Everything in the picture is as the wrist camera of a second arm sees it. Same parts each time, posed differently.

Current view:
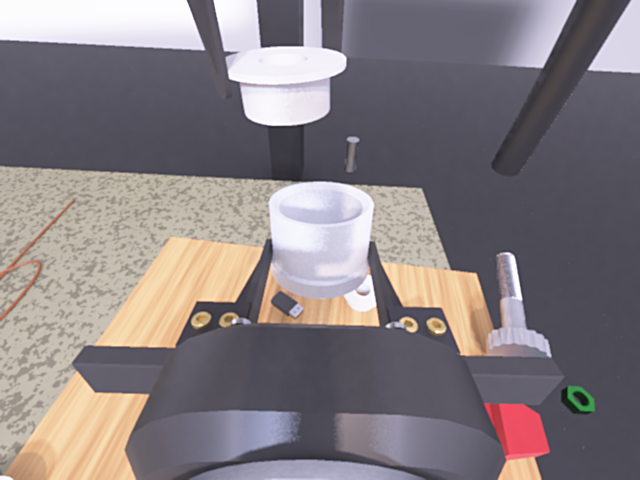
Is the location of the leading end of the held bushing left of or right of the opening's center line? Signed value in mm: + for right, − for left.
-12.8
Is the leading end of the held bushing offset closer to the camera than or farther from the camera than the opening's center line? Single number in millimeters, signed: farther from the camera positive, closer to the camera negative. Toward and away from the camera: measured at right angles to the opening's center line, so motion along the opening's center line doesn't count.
+14.4
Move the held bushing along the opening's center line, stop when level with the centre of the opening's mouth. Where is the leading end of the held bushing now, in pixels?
(290, 187)

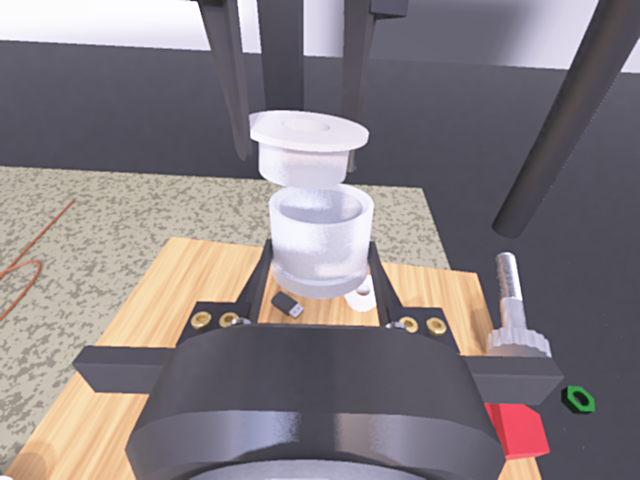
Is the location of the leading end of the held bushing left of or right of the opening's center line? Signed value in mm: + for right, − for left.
-7.2
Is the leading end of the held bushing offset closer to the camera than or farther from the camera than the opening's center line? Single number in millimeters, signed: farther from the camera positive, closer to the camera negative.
-1.0
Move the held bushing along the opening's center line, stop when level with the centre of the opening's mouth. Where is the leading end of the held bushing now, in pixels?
(303, 202)

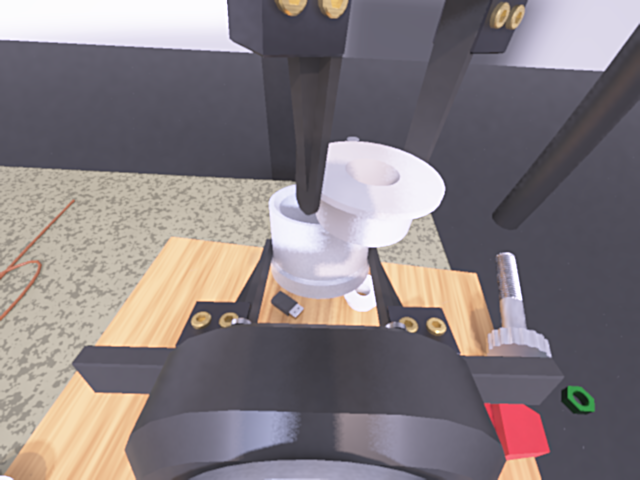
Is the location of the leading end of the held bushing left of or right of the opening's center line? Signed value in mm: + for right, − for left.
+15.3
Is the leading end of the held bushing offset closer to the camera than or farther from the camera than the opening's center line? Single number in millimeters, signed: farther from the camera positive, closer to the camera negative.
-17.5
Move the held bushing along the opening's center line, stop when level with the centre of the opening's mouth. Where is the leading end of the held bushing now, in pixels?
(361, 224)

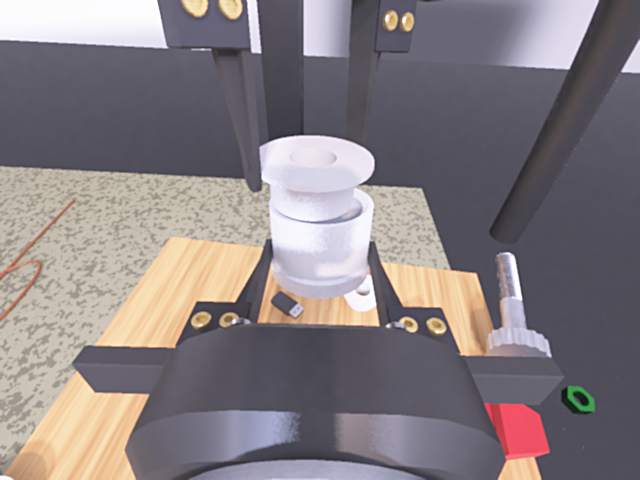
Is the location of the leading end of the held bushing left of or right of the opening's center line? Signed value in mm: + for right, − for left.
-3.5
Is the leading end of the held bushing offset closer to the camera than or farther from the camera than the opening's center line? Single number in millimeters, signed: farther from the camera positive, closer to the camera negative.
-2.3
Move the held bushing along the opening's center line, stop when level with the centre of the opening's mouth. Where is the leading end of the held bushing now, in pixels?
(312, 203)

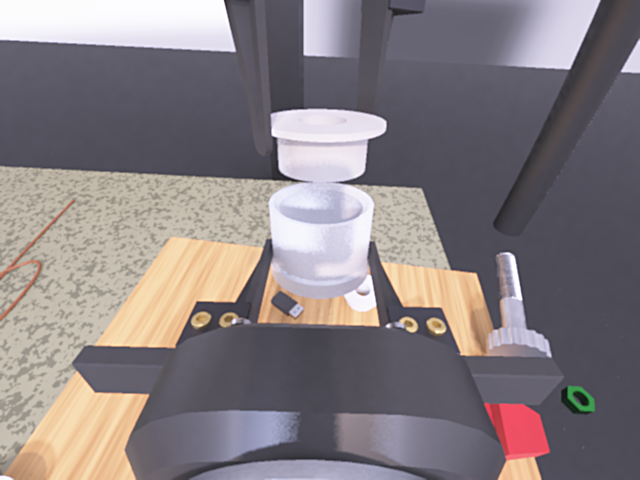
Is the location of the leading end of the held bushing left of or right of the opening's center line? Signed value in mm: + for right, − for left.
0.0
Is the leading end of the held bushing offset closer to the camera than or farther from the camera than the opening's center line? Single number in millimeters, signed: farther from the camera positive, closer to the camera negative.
0.0
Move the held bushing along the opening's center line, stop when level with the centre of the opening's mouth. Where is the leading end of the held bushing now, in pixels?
(321, 201)

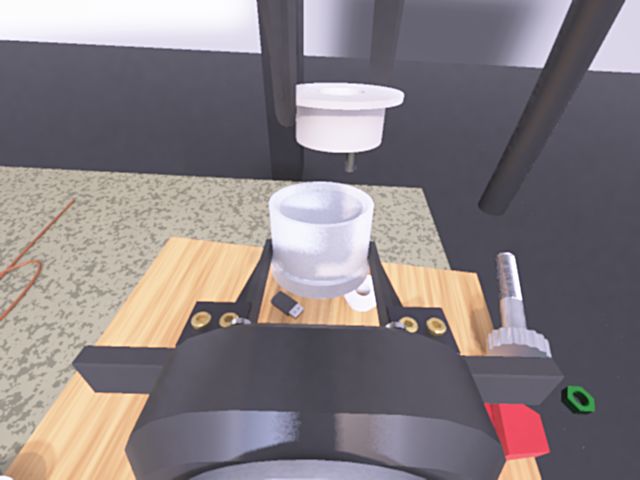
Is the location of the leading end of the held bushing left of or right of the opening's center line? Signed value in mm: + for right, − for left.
+5.9
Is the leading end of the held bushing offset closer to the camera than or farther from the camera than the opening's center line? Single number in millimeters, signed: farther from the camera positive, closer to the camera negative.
+7.8
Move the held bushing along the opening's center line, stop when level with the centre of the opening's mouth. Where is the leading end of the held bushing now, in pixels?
(335, 193)

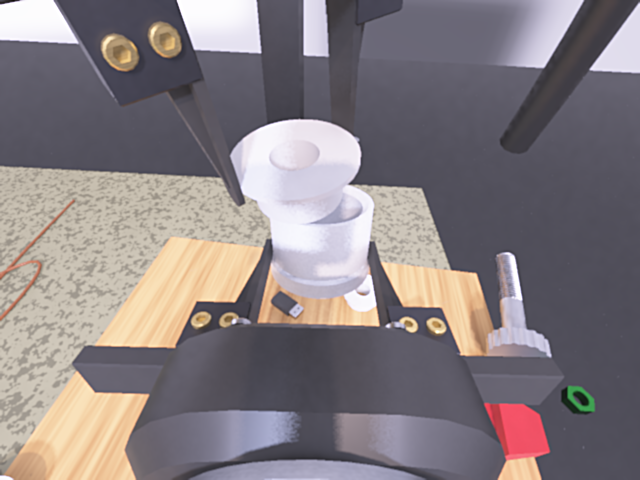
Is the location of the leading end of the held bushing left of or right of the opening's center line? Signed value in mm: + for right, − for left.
-8.3
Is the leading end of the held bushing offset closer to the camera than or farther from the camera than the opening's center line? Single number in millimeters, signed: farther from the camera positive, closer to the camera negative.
-6.1
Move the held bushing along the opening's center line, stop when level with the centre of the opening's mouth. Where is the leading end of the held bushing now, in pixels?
(300, 208)

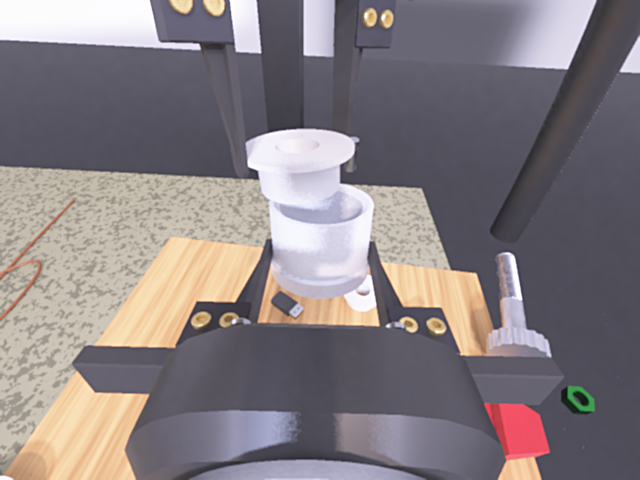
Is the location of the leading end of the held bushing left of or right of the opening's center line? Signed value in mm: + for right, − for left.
-8.5
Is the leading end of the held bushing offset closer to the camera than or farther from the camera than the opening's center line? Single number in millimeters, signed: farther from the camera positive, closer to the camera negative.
+6.6
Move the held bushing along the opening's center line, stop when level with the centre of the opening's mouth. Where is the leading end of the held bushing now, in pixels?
(300, 194)
